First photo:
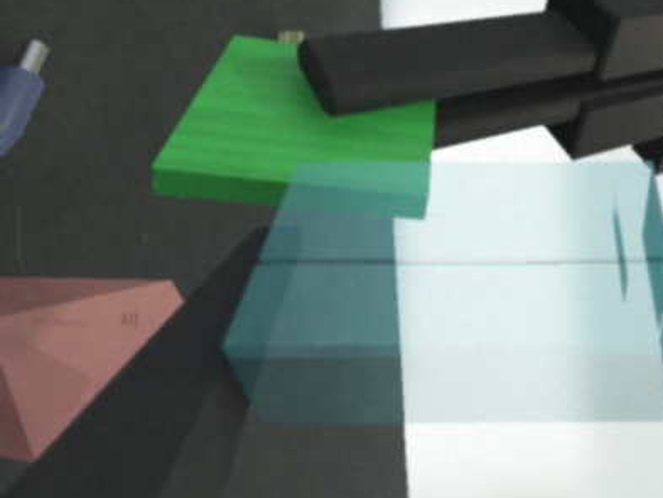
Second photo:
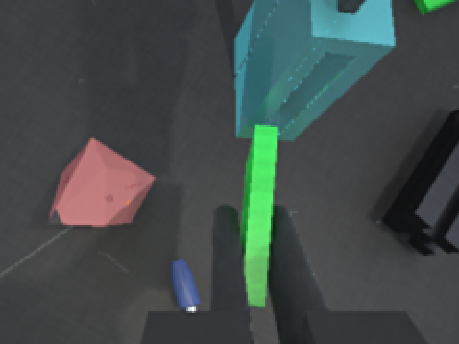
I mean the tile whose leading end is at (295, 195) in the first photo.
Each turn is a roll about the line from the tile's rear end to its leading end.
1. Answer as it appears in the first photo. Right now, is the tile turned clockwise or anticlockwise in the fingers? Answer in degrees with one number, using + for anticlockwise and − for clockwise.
-0.2
